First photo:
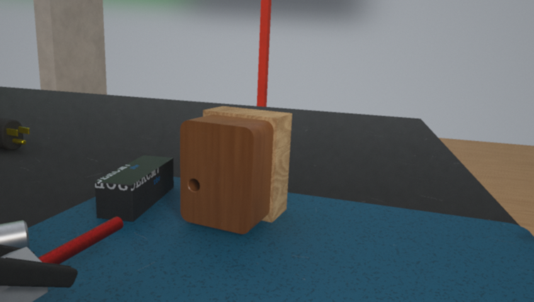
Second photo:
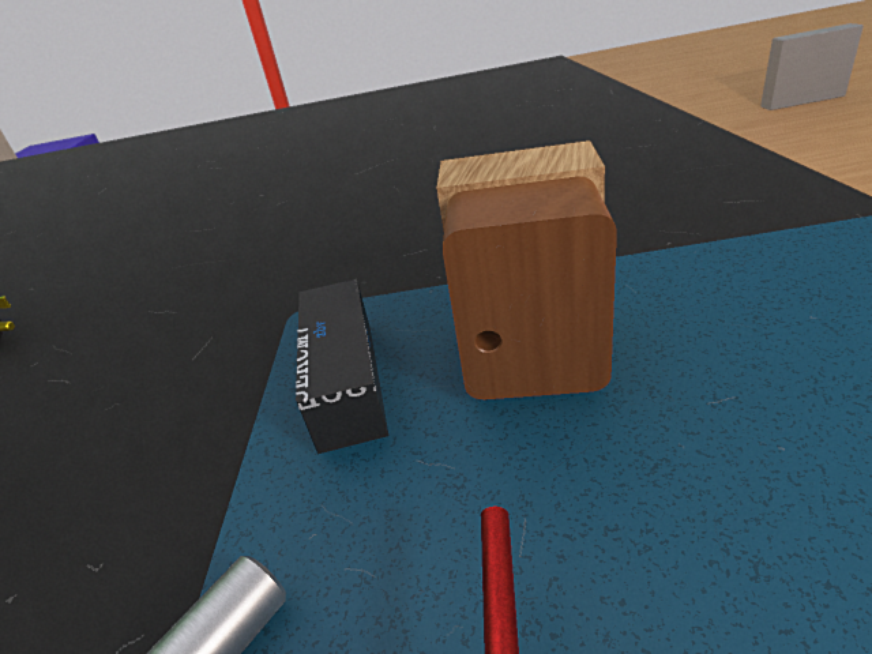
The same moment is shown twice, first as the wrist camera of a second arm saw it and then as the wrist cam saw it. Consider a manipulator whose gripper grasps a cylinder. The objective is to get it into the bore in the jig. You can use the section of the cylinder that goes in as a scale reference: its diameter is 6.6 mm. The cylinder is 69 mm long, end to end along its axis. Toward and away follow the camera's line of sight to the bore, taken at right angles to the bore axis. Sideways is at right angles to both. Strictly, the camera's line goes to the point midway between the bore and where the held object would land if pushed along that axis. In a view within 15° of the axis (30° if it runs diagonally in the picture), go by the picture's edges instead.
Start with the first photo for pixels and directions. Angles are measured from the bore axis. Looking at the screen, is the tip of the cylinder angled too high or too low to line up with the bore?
Too high
